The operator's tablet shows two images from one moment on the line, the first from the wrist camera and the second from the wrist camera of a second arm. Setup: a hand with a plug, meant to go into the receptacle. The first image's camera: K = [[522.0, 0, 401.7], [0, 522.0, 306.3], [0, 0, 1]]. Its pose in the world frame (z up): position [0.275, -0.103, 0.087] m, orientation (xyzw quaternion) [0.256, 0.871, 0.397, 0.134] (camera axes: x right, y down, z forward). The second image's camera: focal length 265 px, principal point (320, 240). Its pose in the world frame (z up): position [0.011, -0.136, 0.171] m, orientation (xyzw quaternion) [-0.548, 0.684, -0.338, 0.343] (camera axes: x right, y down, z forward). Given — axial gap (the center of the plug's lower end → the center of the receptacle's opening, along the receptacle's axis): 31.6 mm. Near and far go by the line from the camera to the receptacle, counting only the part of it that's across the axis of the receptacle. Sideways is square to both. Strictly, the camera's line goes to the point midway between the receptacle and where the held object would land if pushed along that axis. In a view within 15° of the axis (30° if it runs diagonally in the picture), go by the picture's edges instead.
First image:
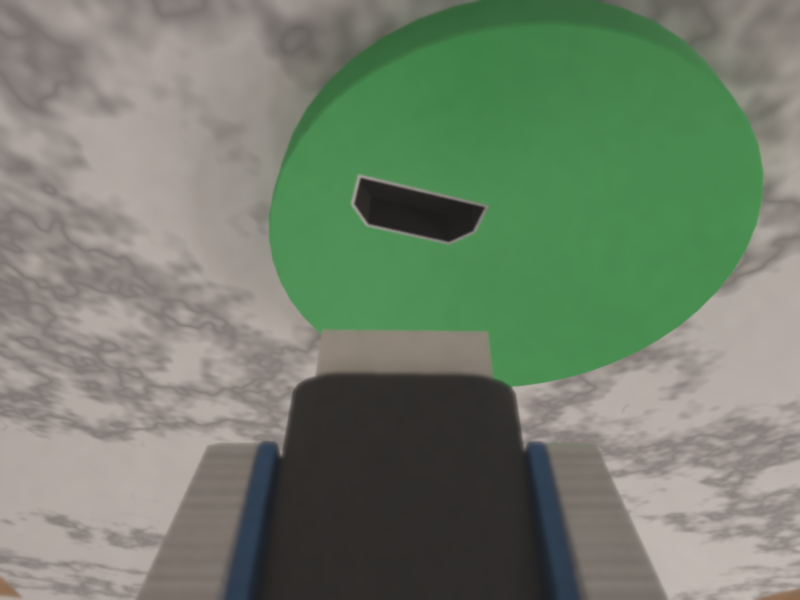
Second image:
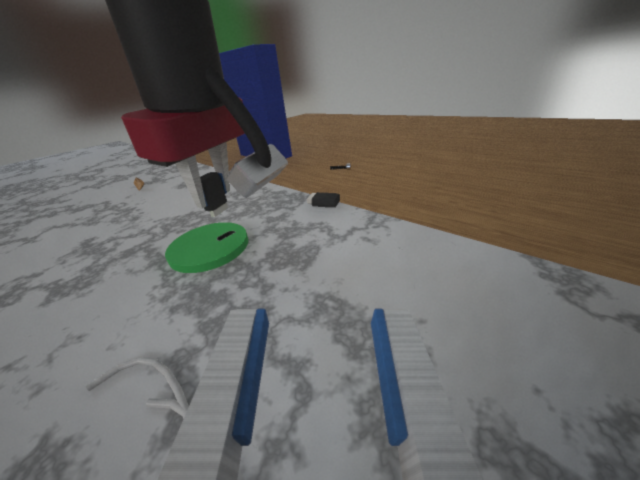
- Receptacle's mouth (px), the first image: (416, 213)
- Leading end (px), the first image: (404, 349)
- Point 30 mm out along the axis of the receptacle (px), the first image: (414, 342)
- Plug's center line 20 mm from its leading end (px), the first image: (402, 483)
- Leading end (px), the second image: (218, 212)
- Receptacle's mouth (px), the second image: (225, 235)
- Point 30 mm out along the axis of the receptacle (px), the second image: (218, 213)
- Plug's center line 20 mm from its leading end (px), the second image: (213, 196)
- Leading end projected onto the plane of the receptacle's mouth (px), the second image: (226, 234)
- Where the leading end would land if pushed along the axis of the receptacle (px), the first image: (409, 211)
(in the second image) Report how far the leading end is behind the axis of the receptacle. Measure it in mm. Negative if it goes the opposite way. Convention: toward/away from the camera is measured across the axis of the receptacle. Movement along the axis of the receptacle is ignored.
0.5
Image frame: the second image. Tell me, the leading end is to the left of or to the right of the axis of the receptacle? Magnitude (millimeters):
Right, 1.3 mm
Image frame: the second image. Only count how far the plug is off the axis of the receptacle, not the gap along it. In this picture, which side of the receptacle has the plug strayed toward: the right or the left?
It has strayed toward the right.
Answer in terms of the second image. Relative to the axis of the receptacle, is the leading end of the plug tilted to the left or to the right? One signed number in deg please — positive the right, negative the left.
1
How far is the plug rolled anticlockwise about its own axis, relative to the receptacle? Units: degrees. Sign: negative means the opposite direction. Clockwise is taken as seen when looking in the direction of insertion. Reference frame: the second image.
15
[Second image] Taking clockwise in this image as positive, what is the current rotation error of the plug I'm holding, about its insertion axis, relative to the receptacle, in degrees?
-15°
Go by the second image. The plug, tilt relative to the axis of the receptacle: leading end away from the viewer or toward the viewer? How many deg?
0 degrees
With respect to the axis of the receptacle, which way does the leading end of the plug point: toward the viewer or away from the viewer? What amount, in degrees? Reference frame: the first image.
0 degrees
